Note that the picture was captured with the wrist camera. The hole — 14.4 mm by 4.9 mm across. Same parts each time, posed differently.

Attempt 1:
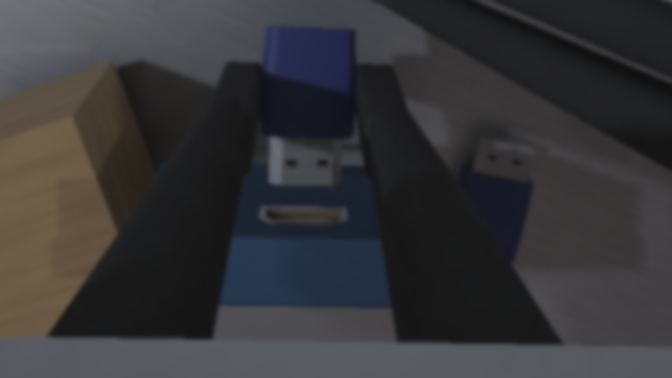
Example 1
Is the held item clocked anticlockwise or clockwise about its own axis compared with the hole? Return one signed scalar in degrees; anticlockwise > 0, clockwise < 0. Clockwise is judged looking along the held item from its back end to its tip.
+6
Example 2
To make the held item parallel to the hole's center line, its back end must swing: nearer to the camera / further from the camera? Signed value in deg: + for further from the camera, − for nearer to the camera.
-14
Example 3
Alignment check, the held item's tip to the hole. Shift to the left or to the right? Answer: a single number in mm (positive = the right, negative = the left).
-0.2
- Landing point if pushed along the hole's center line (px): [304, 201]

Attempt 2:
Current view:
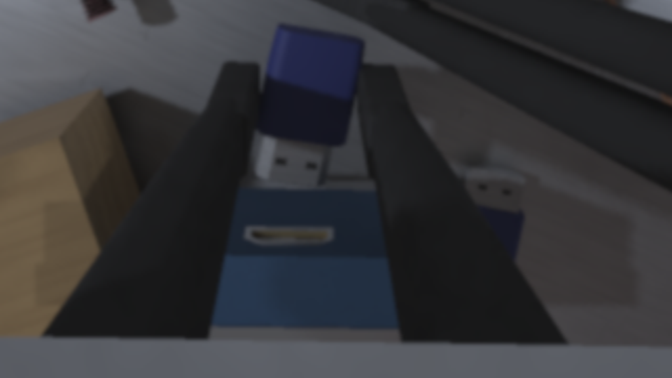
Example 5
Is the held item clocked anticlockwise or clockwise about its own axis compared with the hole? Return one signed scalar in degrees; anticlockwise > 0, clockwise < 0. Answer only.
+9
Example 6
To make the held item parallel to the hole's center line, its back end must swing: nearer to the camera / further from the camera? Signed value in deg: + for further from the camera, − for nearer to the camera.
0
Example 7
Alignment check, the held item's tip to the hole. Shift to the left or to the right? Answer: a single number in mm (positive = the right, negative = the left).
-0.1
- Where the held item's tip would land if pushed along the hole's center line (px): [289, 213]

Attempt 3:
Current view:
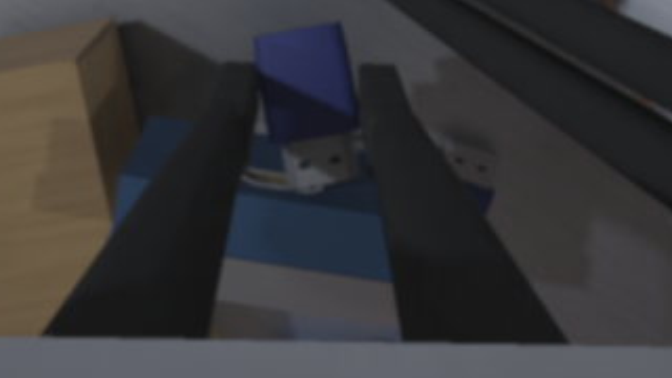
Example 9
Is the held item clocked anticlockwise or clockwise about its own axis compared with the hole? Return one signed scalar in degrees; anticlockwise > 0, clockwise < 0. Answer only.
-3
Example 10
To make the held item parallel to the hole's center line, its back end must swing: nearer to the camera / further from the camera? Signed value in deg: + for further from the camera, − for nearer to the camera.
-11
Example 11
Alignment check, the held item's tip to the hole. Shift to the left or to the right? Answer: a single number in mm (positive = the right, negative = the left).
-8.3
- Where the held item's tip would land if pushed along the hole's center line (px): [322, 196]

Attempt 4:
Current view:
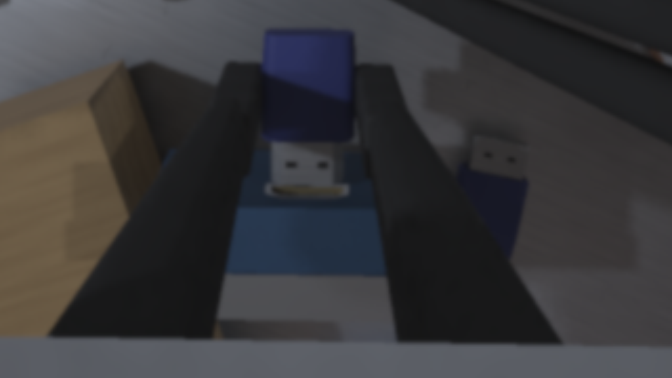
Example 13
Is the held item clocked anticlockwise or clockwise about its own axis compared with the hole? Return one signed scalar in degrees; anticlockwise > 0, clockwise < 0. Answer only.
0
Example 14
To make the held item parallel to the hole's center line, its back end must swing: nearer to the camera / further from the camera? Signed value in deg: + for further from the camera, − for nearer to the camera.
0
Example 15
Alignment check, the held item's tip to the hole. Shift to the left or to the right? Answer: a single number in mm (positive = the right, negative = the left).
0.0
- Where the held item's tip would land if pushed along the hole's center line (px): [307, 191]

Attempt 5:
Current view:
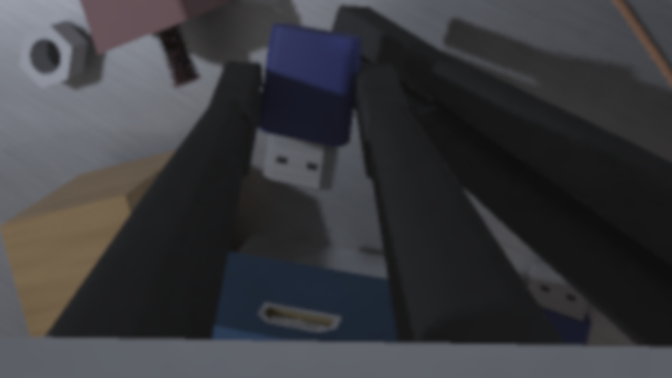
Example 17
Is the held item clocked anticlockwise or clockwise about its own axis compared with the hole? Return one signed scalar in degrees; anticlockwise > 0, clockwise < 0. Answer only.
+1
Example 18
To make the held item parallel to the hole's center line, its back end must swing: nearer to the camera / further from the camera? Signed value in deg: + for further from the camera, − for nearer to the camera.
-4
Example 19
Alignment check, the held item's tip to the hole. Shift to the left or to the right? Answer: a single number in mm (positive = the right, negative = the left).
+0.8
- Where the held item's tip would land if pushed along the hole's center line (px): [293, 327]

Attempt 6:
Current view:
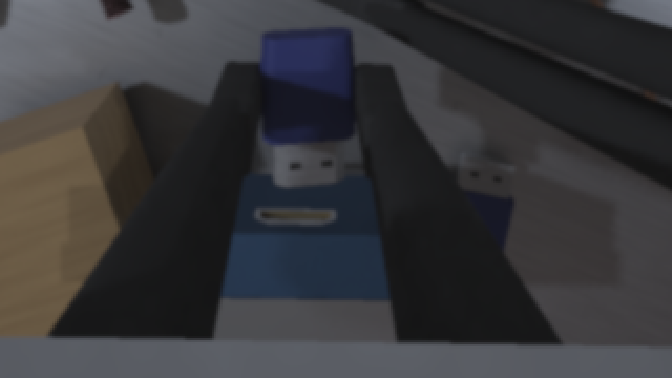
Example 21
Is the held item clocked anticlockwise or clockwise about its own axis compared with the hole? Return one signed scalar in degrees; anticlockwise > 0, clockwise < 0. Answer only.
+9
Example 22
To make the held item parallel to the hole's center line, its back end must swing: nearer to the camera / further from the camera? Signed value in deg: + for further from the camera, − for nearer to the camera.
+2
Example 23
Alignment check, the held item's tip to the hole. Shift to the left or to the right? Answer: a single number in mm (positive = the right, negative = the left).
-2.8
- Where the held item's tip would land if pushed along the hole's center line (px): [309, 226]

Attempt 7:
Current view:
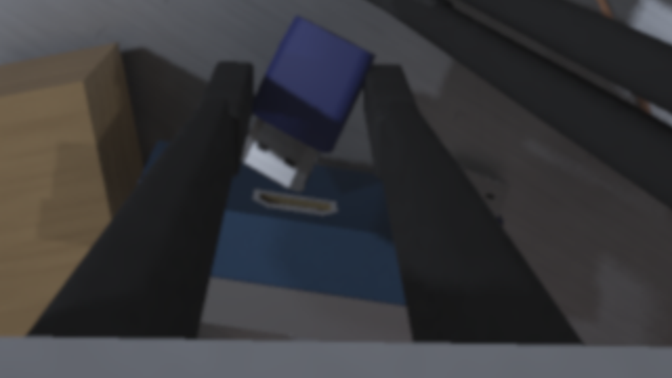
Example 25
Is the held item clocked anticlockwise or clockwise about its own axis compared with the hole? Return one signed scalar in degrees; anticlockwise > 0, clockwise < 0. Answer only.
-17
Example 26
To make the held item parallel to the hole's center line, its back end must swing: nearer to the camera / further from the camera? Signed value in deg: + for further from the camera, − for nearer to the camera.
-8
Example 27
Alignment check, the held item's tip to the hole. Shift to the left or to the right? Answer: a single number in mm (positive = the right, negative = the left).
+6.0
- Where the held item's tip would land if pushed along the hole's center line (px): [264, 199]

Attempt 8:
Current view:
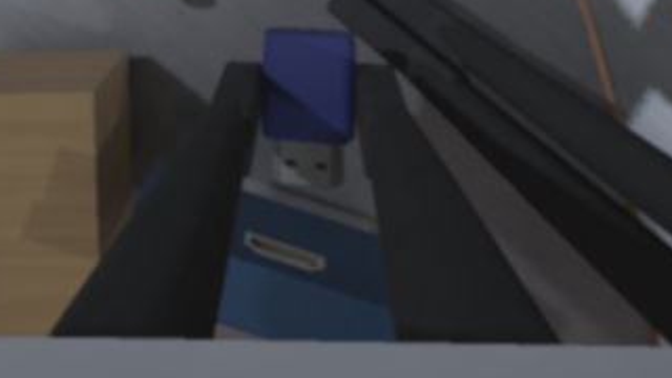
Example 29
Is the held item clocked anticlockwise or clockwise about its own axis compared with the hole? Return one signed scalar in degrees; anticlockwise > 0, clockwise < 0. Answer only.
-12
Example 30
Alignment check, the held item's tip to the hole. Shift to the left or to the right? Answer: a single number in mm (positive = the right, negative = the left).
+0.4
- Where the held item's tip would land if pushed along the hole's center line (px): [284, 248]
